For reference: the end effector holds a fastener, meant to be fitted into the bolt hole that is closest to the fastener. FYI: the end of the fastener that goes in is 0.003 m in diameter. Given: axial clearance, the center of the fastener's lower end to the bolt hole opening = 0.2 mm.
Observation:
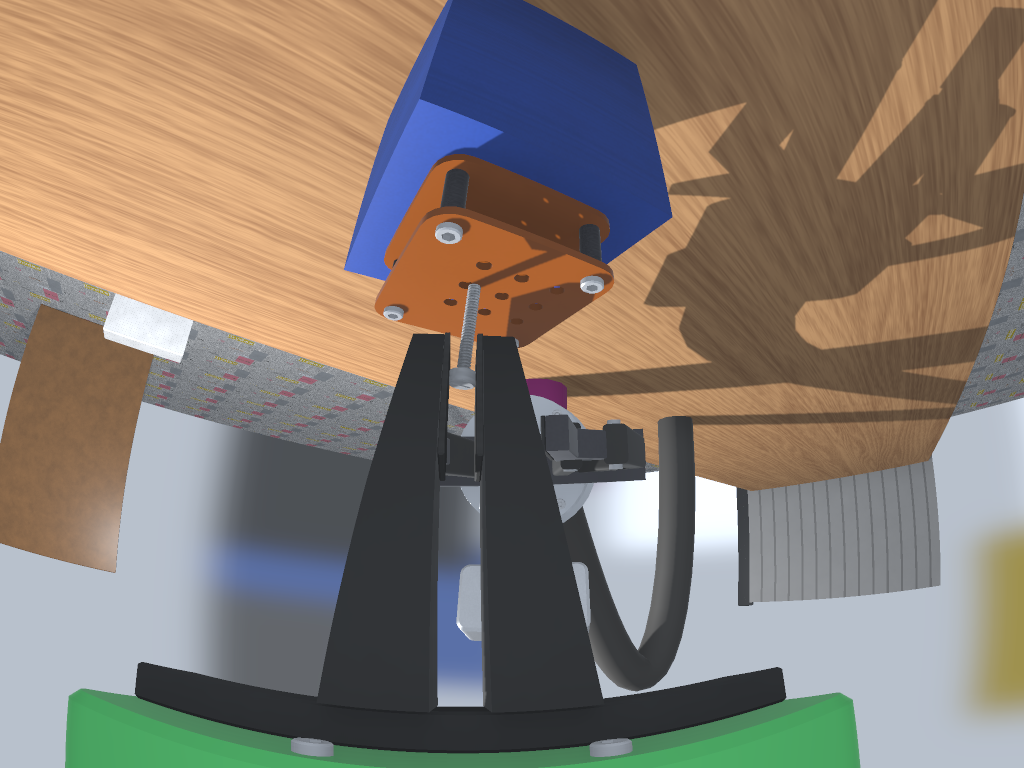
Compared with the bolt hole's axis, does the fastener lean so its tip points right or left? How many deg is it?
right, 2°

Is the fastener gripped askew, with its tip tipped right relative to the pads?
yes

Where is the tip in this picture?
(474, 286)

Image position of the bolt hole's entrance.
(466, 285)

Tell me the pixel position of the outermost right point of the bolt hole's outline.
(473, 285)

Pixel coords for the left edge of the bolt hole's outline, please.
(458, 284)

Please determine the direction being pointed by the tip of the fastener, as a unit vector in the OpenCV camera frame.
[0.08, -0.94, 0.34]

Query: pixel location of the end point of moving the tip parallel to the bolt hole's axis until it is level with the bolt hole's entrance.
(474, 285)
